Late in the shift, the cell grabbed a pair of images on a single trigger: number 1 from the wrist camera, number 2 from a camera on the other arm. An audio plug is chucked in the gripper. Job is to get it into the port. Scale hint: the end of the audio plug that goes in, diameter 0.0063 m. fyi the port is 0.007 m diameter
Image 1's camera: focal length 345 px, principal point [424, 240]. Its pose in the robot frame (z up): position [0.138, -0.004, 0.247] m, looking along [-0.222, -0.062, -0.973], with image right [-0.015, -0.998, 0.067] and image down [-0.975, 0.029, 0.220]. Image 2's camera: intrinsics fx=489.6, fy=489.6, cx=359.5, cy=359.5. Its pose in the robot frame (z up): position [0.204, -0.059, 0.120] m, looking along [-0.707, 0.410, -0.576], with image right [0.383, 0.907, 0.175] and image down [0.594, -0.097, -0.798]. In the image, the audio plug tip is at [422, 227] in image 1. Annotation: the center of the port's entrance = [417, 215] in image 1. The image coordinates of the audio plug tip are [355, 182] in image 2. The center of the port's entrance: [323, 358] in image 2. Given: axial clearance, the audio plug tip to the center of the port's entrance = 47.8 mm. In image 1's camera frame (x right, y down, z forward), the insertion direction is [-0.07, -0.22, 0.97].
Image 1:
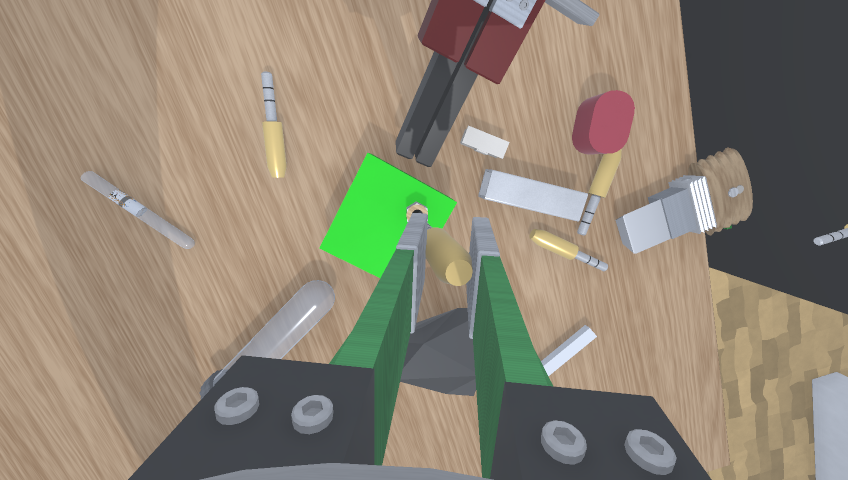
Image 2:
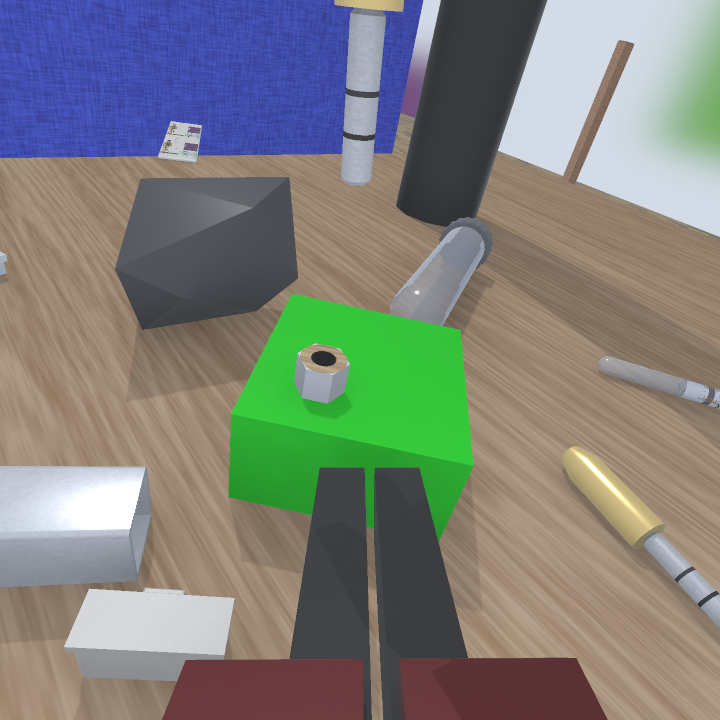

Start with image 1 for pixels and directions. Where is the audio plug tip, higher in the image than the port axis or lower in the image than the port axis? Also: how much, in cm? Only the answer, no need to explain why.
Higher, 0.16 cm

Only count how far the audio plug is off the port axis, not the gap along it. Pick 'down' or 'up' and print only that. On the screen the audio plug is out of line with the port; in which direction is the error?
up

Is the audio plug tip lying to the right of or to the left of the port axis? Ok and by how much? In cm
Right, 0.01 cm

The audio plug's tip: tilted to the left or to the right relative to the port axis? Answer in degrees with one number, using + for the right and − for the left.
-5
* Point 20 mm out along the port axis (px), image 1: [419, 220]
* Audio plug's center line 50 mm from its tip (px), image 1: [447, 257]
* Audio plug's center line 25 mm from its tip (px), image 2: [366, 41]
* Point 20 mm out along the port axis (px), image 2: [334, 293]
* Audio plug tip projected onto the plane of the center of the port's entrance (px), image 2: [325, 362]
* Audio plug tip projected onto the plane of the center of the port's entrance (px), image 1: [417, 212]
